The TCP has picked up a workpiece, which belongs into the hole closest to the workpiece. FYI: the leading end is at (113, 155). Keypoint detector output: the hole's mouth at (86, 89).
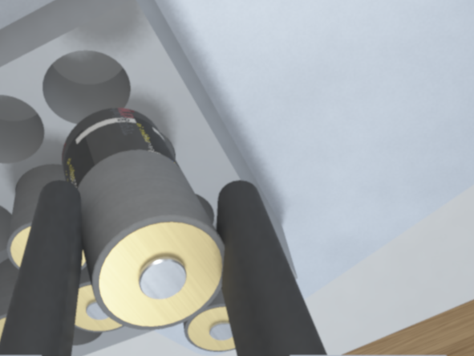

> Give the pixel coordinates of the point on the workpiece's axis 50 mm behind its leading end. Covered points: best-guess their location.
(161, 276)
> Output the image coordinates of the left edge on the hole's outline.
(42, 88)
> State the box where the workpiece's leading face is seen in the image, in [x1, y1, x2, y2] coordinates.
[61, 107, 163, 200]
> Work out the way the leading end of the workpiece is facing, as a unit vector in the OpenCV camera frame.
[-0.20, -0.43, 0.88]
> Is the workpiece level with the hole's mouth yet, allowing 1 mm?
No
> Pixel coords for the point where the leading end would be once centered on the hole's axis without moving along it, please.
(83, 170)
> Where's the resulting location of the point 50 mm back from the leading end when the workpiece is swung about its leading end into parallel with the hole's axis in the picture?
(115, 316)
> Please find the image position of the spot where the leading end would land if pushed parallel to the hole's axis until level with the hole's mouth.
(112, 75)
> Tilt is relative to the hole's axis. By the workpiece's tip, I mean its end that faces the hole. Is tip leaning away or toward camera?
away
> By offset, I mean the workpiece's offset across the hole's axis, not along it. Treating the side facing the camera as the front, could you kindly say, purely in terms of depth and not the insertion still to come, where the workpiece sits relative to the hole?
In front of it
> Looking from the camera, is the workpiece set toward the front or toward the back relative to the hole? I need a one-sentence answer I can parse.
It is set toward the front.
